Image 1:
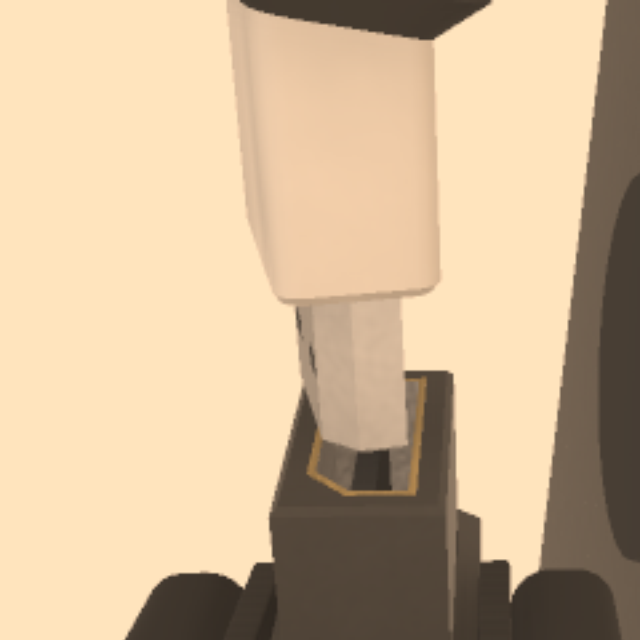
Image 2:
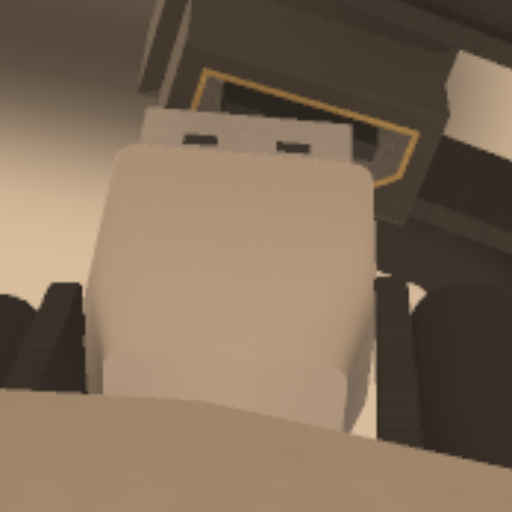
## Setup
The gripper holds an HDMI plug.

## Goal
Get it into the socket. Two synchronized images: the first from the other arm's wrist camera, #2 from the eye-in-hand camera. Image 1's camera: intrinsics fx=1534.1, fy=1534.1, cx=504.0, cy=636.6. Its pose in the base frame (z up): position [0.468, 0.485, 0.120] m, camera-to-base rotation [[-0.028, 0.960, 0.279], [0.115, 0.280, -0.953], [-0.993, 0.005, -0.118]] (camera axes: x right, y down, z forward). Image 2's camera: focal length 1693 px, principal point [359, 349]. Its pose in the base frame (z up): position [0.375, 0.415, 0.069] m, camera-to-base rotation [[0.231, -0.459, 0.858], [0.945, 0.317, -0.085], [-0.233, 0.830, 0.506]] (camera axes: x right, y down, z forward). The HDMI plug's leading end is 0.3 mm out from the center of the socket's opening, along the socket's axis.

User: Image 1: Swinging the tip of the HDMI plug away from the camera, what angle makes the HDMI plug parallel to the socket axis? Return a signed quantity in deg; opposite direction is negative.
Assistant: +1
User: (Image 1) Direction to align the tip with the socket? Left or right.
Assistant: Right
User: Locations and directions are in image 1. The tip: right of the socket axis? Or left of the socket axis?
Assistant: Left
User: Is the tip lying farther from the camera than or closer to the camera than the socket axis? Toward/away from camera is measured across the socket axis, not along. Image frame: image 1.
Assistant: Farther
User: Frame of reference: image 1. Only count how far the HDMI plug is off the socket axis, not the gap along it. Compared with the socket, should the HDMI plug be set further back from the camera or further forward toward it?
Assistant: Further forward
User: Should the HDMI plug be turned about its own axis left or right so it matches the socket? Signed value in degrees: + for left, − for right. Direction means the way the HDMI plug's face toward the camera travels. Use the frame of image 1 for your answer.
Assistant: +13
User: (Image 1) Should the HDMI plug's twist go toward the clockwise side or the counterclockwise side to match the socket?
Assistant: clockwise
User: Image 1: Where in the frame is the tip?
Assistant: [348, 405]
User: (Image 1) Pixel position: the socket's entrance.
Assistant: [369, 432]
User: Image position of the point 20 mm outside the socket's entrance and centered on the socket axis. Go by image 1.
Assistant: [346, 71]
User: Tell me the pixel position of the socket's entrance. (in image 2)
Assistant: [299, 137]
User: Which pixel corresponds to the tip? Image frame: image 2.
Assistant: [247, 143]
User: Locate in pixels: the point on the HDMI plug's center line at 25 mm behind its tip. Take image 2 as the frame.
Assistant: [228, 352]
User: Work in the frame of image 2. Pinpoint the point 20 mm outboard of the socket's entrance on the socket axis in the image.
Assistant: [298, 298]
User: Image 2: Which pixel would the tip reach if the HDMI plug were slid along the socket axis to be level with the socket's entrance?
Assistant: [247, 141]
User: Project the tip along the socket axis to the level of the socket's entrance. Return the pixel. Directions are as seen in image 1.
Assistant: [349, 409]
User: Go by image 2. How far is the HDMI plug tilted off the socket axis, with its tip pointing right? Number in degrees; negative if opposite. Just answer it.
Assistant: +1
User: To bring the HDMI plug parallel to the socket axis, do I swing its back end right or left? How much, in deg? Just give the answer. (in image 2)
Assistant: Right, 1°
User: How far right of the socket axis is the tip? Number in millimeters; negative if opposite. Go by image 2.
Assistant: -3.6
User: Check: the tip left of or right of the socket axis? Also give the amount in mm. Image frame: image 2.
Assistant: Left, 3.6 mm
